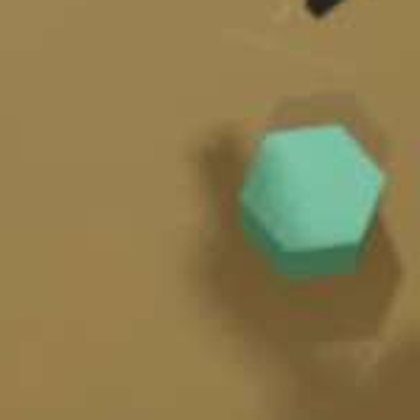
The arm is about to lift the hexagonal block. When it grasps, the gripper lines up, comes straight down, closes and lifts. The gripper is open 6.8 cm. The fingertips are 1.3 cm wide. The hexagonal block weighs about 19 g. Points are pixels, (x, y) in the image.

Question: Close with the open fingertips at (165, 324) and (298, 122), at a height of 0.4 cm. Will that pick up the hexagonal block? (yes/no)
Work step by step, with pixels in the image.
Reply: Way in: clear.
The fingers overlap it by 1.8 cm from their tips.
They meet a corner or a slope.
That's too steep for friction to hold.
Answer: no
